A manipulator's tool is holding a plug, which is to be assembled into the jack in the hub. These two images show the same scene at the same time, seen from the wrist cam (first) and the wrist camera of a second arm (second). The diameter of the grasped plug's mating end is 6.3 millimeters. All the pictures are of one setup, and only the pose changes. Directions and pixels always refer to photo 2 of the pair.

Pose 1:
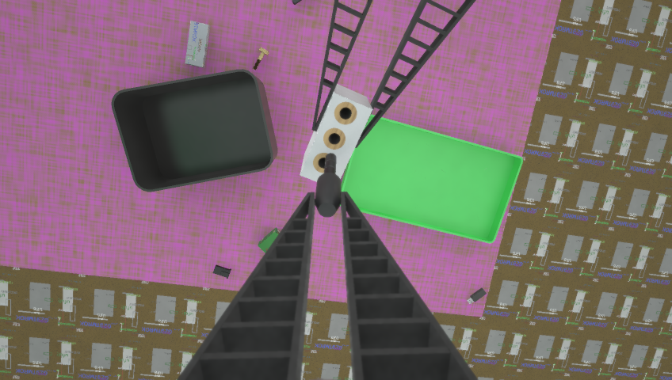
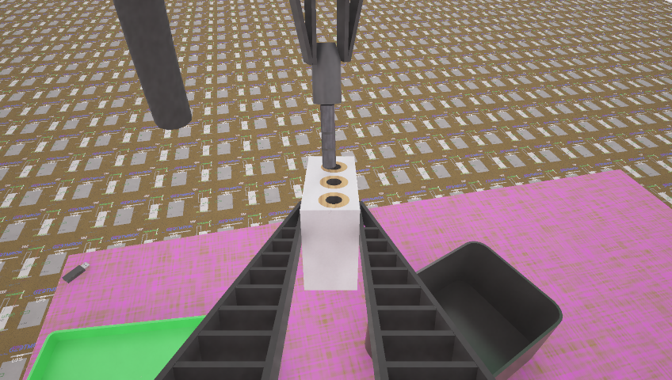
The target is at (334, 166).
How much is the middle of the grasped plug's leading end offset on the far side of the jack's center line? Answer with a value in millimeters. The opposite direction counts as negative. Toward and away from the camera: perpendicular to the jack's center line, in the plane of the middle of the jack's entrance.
-6
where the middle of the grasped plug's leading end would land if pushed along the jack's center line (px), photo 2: (329, 172)

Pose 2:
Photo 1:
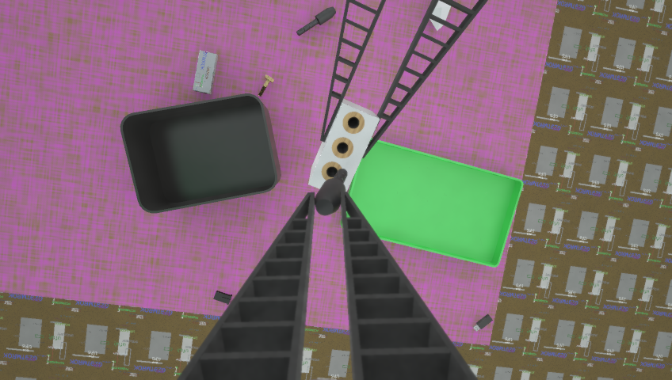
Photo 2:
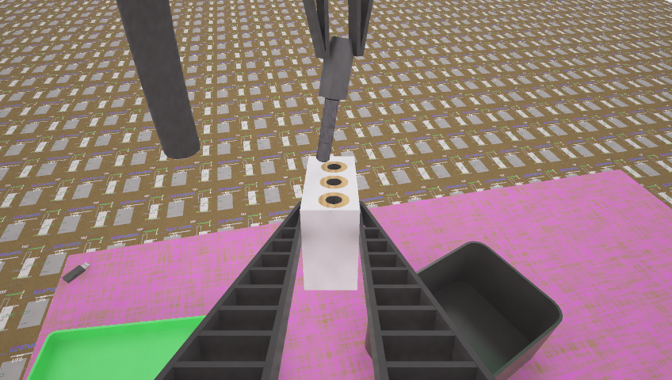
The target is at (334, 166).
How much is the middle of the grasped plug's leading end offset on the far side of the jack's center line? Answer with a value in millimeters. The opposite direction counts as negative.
-3
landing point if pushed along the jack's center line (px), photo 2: (322, 169)

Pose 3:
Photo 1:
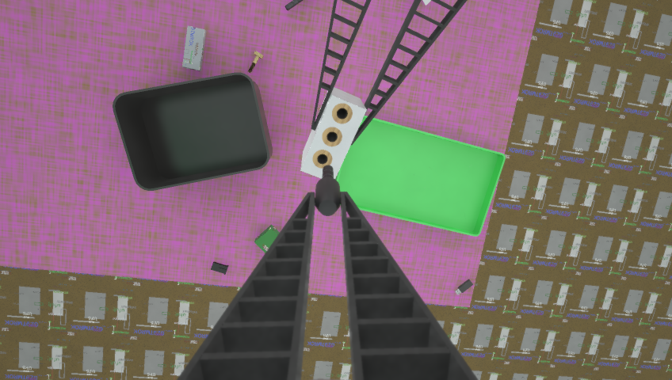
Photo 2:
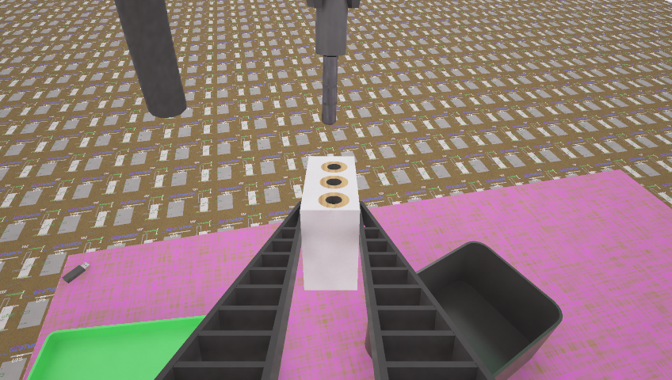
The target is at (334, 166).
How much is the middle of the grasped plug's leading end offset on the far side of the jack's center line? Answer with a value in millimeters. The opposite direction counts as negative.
-2
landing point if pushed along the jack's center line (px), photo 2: (329, 168)

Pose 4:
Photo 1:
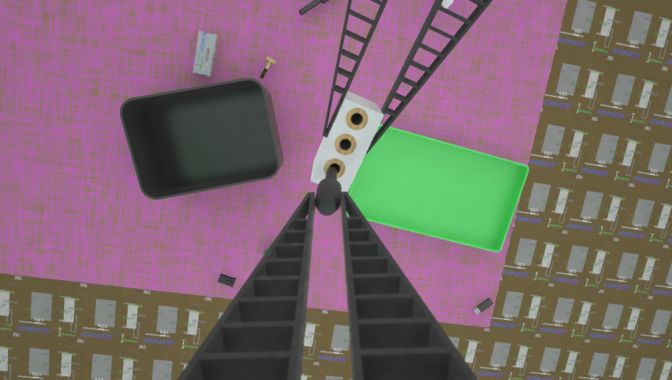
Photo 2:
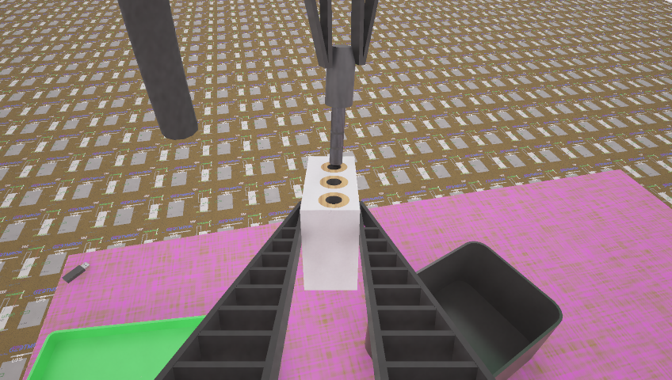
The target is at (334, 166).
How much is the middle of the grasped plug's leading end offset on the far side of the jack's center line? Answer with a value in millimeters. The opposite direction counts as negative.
2
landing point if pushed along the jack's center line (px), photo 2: (335, 165)

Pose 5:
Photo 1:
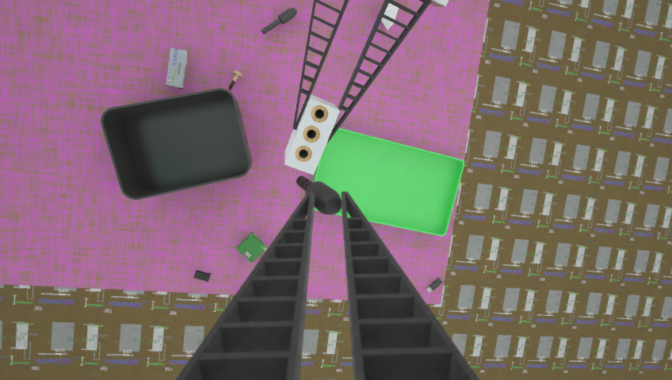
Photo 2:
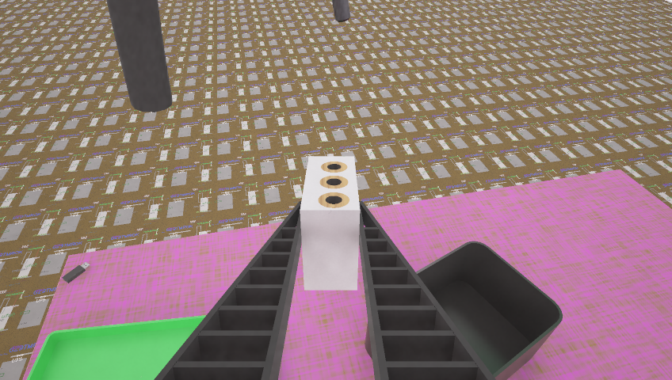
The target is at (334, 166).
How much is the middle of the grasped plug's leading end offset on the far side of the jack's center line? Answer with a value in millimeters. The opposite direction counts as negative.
2
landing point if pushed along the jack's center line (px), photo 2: (342, 165)
